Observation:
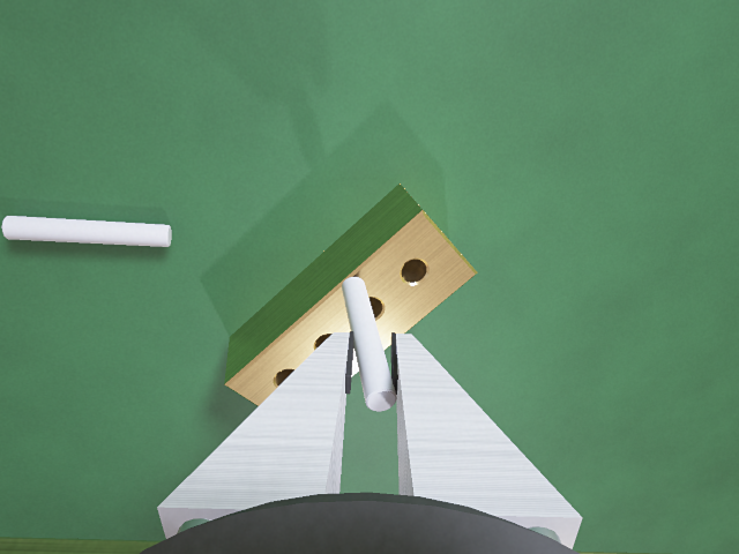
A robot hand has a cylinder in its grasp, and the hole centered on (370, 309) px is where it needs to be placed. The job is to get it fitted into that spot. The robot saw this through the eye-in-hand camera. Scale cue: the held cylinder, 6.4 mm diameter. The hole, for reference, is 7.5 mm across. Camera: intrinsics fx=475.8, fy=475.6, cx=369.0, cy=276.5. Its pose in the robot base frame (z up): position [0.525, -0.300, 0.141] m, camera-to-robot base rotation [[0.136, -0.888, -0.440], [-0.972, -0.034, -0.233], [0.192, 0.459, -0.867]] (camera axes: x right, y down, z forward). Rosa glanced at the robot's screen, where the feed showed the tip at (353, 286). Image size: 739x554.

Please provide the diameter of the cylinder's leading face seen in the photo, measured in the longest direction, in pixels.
23

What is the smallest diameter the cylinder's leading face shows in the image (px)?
19

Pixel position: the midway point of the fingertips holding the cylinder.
(372, 340)

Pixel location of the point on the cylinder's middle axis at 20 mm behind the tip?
(364, 333)

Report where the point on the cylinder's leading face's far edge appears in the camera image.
(356, 294)

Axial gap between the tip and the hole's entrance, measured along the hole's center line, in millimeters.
2.9 mm

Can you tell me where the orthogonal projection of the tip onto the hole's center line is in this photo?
(372, 314)

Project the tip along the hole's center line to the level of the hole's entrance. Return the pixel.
(351, 281)

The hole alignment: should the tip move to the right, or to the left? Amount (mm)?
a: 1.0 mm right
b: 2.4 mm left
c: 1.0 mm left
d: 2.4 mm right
d

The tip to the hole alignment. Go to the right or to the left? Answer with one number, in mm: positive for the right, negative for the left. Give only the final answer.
2.4

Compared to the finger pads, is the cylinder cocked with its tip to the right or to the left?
Left

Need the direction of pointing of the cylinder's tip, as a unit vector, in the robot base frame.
[0.10, -0.01, -0.99]

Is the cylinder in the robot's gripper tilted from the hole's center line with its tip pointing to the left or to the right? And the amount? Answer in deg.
2.9° right

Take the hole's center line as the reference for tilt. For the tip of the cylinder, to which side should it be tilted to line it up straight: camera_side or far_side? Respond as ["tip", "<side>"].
["tip", "far_side"]

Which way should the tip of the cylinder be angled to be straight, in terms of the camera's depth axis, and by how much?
Away from the camera, 5.1°

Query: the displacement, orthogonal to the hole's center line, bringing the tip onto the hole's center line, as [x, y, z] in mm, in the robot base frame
[-9.1, -6.7, 0.0]

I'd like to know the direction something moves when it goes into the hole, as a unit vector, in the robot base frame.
[0.00, 0.00, -1.00]

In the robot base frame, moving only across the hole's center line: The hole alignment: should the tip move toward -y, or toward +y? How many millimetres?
6.7 mm -y

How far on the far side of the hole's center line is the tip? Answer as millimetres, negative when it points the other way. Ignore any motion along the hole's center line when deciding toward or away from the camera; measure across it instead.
-11.1

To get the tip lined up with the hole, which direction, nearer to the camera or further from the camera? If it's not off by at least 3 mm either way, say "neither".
Further
